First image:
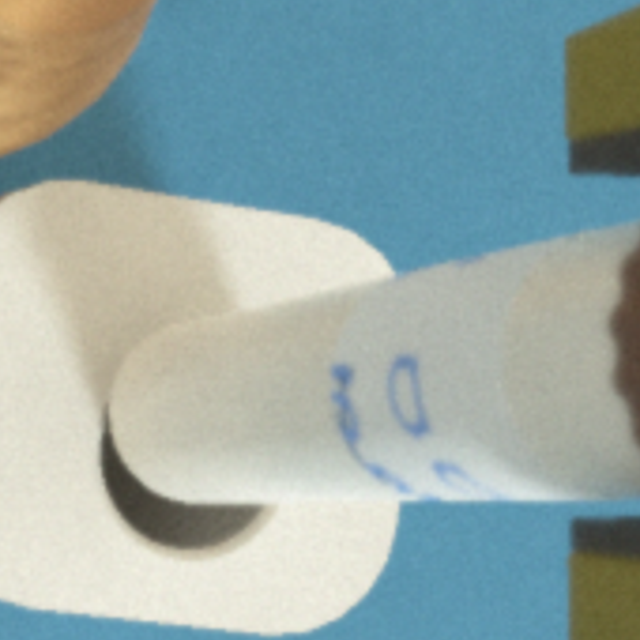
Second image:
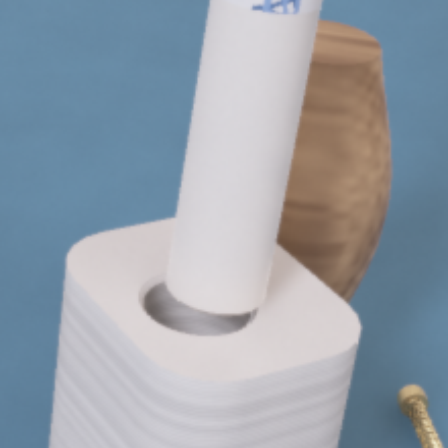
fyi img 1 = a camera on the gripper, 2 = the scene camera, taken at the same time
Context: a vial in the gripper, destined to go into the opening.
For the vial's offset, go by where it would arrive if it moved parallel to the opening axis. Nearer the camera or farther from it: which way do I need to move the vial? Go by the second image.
Nearer the camera.
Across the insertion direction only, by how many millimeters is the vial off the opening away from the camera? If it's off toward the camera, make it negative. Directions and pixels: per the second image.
+3.2 mm
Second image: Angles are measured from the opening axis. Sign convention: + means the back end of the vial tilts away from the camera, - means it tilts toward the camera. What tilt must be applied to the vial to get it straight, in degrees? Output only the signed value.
-2
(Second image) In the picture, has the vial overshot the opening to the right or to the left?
It has overshot to the right.
